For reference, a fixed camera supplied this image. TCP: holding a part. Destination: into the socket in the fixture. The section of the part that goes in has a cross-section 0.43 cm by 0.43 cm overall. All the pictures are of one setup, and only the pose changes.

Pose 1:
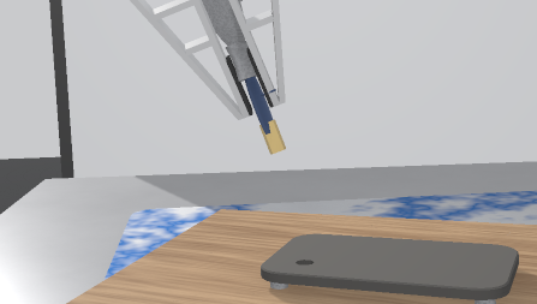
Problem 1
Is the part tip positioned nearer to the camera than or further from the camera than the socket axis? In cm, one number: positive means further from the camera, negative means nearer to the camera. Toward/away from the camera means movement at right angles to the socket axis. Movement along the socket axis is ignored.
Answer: 0.18
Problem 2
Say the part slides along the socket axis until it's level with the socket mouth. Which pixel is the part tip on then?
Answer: [284, 261]
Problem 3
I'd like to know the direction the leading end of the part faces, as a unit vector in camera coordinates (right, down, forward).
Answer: [0.35, 0.93, -0.09]

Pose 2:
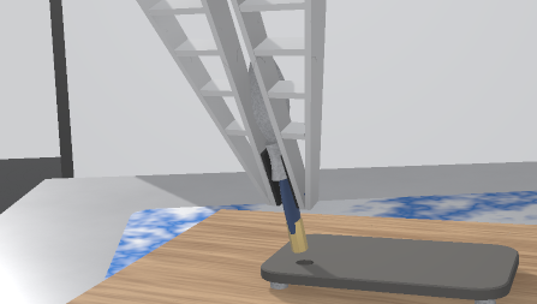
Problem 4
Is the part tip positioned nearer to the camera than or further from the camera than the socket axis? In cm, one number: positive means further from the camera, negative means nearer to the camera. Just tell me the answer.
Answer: 0.18
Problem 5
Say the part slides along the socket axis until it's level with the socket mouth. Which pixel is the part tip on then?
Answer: [300, 260]
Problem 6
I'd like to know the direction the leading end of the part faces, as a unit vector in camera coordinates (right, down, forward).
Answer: [0.21, 0.97, 0.12]

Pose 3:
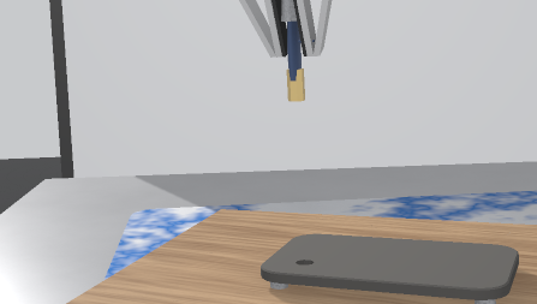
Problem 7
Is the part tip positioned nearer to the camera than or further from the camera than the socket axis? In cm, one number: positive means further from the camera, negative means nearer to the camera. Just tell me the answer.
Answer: 0.00
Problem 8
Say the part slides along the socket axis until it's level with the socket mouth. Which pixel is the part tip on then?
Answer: [304, 262]
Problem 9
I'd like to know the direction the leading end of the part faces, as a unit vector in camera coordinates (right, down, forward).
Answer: [0.06, 1.00, 0.08]

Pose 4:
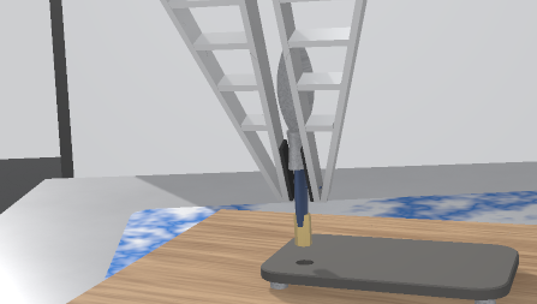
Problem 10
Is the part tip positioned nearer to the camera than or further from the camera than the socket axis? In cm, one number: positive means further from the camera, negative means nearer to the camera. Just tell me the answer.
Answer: -0.02
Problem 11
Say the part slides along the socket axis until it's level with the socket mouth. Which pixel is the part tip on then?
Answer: [304, 262]
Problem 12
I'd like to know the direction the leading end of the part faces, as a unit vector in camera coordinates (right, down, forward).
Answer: [0.06, 1.00, 0.08]

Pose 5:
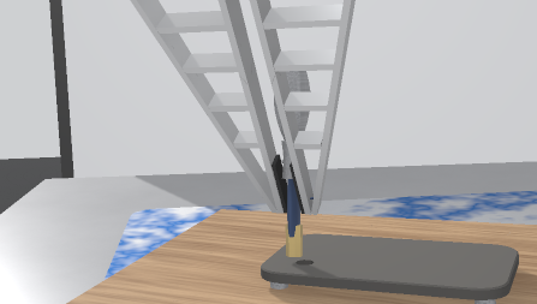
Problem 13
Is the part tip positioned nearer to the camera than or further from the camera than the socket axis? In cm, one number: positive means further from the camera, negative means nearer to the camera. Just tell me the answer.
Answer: 0.09
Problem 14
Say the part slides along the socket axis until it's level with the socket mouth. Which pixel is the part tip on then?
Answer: [294, 261]
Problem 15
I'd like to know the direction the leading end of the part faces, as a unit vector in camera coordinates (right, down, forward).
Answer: [0.01, 1.00, -0.02]

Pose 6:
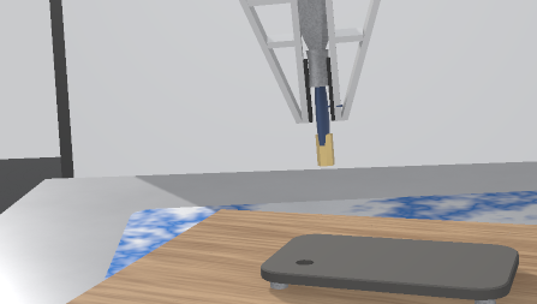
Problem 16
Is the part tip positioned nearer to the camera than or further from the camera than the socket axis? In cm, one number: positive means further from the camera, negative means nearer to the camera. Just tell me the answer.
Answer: 0.27
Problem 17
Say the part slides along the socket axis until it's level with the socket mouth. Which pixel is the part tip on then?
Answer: [330, 259]
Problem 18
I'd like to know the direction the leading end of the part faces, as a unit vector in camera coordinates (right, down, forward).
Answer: [0.08, 1.00, -0.01]
